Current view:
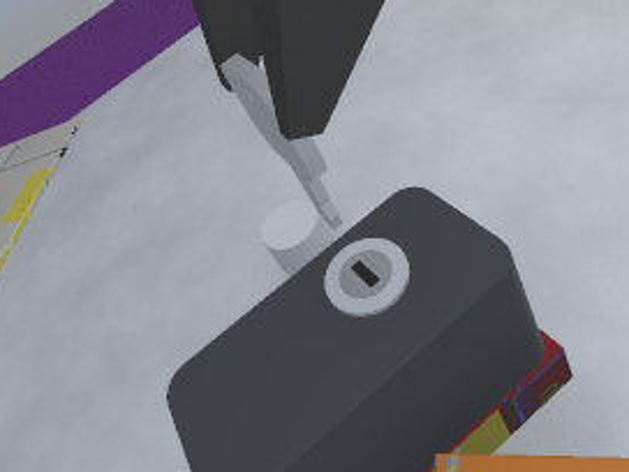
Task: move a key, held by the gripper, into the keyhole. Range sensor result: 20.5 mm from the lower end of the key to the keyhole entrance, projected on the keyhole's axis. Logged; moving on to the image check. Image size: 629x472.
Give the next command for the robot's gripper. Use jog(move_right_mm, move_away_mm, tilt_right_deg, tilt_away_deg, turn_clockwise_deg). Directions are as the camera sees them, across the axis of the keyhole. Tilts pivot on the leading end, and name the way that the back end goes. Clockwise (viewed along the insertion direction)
jog(0.0, 0.0, 0, 0, 0)
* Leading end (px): (335, 223)
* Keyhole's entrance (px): (365, 273)
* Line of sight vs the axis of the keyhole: 41°
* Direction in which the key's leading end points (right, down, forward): [0.44, 0.74, 0.50]
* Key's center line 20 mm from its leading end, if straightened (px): (302, 167)
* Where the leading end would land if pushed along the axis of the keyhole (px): (365, 273)
